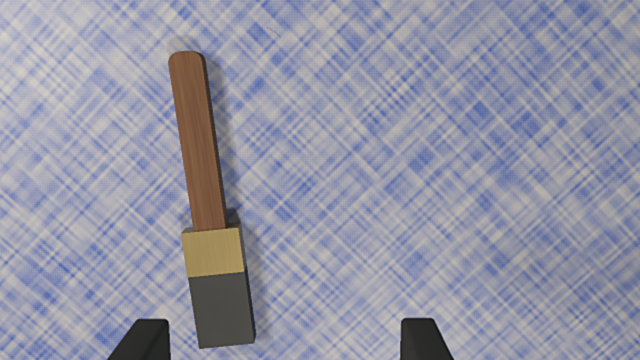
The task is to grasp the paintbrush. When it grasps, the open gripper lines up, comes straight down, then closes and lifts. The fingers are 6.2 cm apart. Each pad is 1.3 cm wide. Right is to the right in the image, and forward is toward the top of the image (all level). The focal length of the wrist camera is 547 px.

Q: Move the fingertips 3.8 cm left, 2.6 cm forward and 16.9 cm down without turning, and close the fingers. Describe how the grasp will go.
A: It's held firmly, and lifts cleanly.

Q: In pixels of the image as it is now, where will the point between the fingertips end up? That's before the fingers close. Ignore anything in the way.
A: [234, 160]
